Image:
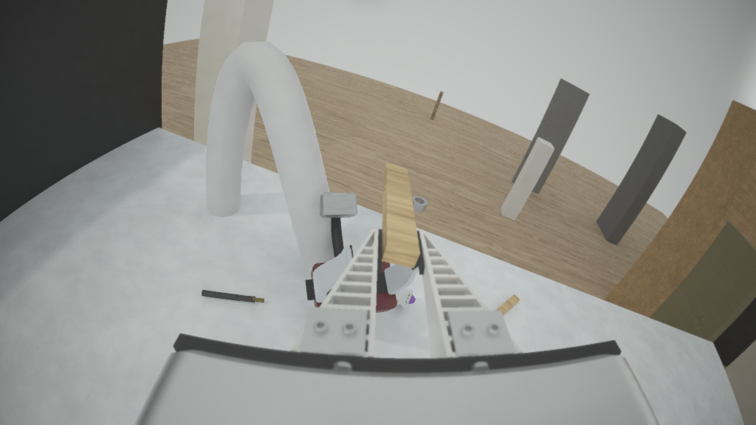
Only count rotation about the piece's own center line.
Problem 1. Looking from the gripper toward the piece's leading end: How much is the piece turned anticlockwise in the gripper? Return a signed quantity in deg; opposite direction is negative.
-14
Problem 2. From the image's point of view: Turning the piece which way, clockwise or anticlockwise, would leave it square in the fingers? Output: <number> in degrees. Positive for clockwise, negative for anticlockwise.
-14
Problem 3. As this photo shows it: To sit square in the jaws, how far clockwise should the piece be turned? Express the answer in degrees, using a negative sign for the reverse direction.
-14
